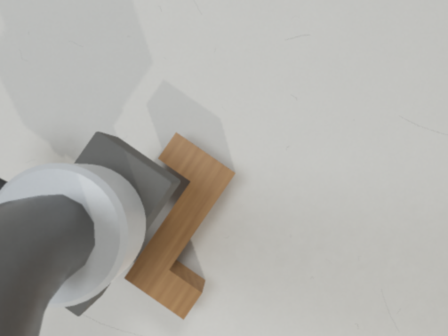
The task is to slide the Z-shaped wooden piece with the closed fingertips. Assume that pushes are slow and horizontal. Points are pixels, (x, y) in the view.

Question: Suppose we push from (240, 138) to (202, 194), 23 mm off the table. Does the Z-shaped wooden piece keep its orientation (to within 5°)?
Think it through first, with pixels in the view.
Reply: In the view, it goes mostly down.
The center of mass is at (182, 222).
The push's line passes through the center of mass.
Pushing down, through the center of mass, slides it with almost no turn.
Answer: Yes
